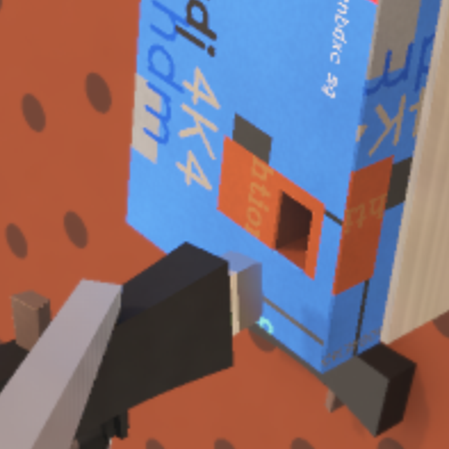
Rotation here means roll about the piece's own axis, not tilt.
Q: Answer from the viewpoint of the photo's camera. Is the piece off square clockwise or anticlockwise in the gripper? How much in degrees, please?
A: 9.3° anticlockwise
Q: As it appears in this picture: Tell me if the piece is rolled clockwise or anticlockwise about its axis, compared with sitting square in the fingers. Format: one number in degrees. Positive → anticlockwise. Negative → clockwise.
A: 9.3
